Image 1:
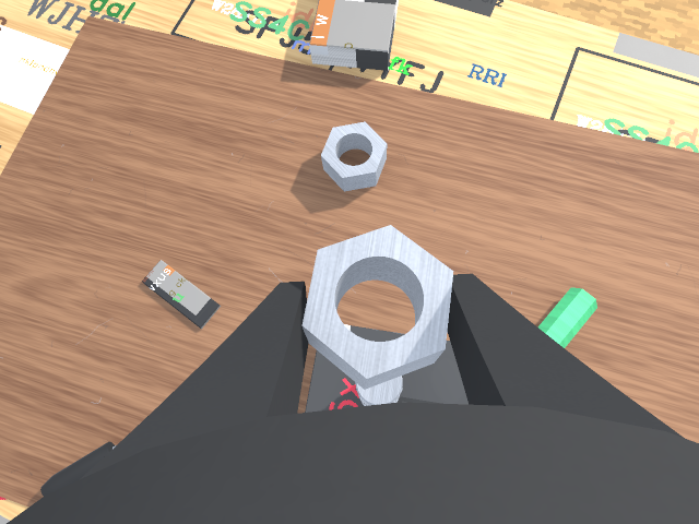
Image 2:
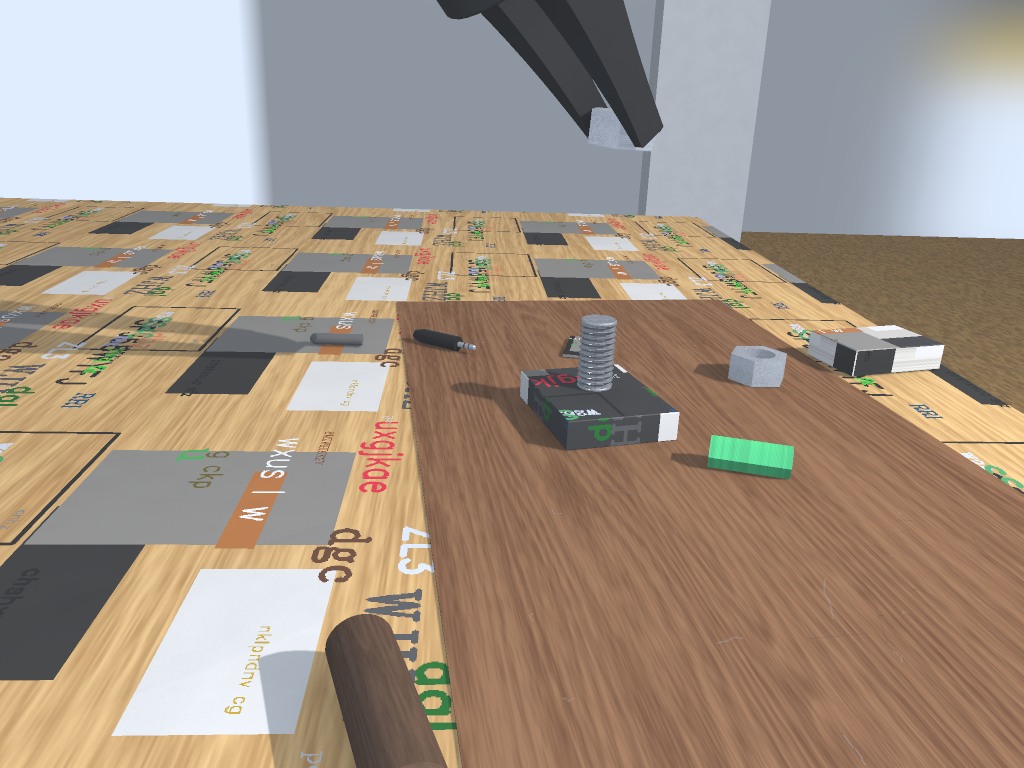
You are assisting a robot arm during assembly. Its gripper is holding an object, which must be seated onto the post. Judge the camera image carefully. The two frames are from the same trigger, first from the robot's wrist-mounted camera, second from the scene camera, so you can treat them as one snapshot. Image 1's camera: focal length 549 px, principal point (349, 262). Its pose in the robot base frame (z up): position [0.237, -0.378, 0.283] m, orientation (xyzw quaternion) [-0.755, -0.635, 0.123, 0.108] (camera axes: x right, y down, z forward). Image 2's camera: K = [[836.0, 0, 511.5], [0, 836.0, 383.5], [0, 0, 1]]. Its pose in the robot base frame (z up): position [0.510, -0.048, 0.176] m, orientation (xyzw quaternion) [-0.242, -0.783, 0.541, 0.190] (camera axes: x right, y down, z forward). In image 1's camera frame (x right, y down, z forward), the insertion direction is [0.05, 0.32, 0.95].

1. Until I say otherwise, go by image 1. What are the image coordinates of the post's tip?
(379, 381)
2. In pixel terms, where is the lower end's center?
(375, 317)
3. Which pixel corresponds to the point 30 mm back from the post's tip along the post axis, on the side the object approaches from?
(379, 372)
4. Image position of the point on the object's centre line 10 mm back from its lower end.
(377, 306)
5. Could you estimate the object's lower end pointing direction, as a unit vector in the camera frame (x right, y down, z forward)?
[0.00, 0.36, 0.93]
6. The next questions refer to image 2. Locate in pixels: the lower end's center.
(621, 146)
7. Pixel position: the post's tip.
(599, 319)
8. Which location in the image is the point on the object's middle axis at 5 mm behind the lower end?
(622, 136)
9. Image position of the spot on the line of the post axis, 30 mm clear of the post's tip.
(603, 264)
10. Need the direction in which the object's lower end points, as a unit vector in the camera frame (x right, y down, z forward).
[-0.09, 0.92, 0.37]
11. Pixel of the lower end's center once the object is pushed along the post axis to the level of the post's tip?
(608, 317)
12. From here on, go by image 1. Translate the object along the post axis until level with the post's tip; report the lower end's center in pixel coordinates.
(376, 366)
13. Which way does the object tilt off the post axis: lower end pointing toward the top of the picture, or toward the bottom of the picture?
down
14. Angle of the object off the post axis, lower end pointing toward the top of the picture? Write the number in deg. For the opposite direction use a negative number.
-2.3
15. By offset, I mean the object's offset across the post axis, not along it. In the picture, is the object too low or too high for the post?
It's too high in the picture.
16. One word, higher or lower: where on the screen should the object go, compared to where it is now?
lower
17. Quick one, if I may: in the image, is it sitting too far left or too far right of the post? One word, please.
left
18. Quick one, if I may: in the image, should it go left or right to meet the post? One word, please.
right
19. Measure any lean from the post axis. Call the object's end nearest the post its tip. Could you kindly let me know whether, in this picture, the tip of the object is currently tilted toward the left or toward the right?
The tip is tilted toward the left.
